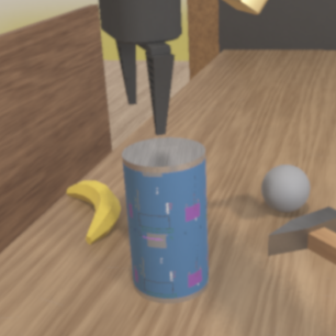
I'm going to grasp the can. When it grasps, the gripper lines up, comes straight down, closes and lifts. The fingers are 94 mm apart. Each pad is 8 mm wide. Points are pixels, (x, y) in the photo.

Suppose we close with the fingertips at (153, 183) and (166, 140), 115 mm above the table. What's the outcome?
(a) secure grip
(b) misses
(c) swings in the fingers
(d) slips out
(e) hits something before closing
a
